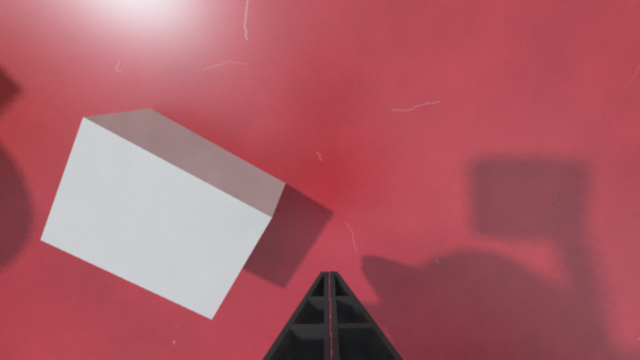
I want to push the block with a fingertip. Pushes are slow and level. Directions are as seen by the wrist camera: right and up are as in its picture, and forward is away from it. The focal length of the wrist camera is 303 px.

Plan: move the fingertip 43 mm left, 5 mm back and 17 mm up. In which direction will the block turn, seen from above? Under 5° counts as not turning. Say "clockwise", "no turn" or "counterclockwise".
no turn
